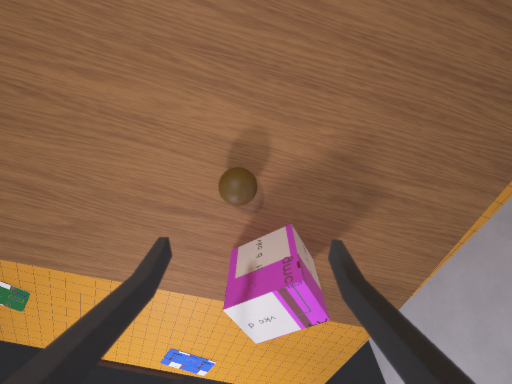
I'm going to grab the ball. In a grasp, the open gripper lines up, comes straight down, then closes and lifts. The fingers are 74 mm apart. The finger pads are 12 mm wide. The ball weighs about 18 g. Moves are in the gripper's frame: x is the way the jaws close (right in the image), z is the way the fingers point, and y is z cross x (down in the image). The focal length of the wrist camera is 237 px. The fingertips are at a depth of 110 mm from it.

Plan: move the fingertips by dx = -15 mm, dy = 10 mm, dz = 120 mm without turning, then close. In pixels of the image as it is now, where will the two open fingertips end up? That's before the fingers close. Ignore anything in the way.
[198, 168] and [277, 169]

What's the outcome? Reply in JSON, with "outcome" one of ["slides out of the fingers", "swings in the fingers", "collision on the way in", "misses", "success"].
{"outcome": "slides out of the fingers"}

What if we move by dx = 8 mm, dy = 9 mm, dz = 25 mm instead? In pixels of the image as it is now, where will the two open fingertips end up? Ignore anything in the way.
[201, 230] and [329, 232]

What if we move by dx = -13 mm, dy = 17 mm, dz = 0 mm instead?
[148, 273] and [297, 275]
